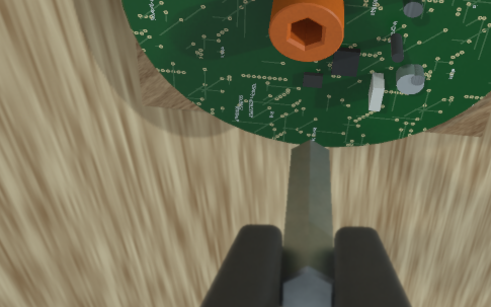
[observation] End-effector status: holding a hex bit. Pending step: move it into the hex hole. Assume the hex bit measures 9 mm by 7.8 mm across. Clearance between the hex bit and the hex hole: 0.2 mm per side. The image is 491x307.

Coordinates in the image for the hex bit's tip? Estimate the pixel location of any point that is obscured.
[310, 158]
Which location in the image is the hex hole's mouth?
[306, 34]
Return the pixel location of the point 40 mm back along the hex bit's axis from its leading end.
[307, 273]
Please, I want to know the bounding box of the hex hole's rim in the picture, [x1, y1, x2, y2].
[289, 20, 322, 47]
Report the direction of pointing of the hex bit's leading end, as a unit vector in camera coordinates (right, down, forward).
[0.01, -0.26, 0.97]
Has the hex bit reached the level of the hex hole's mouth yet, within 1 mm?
no
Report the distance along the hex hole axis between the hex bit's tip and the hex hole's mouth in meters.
0.0420 m
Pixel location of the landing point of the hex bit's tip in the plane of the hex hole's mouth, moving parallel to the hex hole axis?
[317, 32]
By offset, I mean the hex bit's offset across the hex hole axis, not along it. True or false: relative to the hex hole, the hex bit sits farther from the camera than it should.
False
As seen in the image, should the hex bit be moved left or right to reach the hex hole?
Left
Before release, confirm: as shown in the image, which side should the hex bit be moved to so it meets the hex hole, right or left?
Left
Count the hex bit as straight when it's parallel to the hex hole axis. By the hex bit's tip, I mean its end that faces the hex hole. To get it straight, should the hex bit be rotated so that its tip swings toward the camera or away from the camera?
Toward the camera
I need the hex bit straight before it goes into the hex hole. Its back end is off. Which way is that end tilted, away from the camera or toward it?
Toward the camera.
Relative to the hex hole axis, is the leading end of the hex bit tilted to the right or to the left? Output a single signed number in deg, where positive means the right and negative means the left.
-1
